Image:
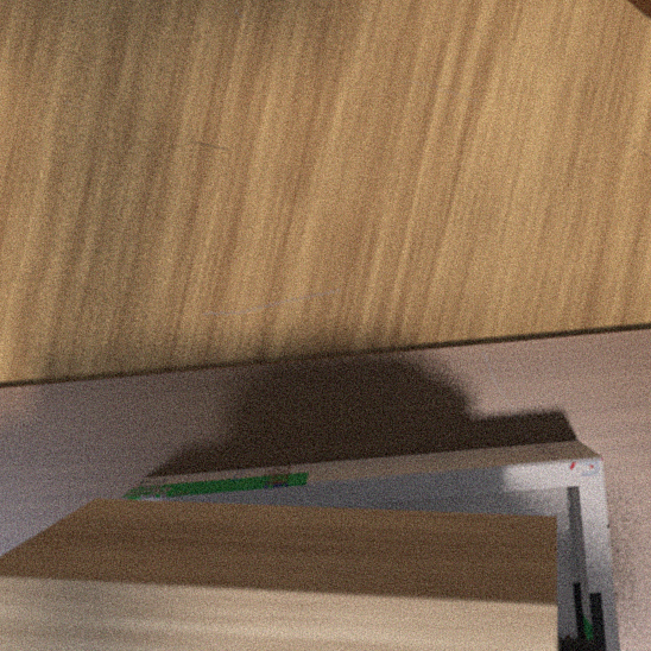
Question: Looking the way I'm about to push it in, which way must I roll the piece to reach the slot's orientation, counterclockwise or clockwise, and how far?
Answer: Counterclockwise, 5°.
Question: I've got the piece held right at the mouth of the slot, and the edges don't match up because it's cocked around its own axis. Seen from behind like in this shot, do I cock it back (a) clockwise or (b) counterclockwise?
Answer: b
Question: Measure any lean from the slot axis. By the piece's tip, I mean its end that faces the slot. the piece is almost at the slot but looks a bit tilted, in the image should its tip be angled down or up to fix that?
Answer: its tip should be angled down.
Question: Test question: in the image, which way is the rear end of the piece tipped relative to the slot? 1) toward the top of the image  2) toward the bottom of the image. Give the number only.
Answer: 2
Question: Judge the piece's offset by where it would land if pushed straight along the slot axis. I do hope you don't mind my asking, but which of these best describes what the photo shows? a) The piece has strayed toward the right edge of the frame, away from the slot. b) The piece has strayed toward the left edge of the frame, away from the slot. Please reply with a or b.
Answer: b
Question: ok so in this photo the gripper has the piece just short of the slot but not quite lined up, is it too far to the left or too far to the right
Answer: too far to the left
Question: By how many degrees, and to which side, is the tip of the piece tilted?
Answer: 9° to the right
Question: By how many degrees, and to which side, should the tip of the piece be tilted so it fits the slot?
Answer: 9° to the left
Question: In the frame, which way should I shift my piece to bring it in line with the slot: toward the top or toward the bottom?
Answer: bottom
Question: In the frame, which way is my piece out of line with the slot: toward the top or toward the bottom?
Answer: top
